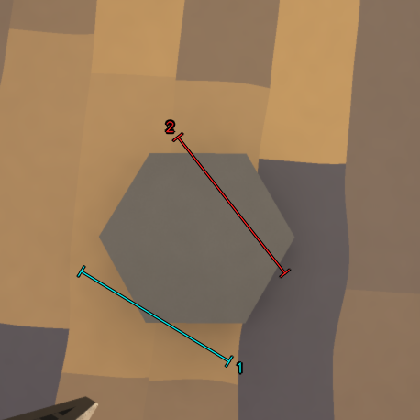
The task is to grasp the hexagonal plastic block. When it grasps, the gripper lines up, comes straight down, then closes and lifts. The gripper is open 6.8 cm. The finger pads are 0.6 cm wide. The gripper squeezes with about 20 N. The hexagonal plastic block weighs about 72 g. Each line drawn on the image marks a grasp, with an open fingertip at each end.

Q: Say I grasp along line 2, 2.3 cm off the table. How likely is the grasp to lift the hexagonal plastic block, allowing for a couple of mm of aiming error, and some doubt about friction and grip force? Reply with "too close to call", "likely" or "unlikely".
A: unlikely
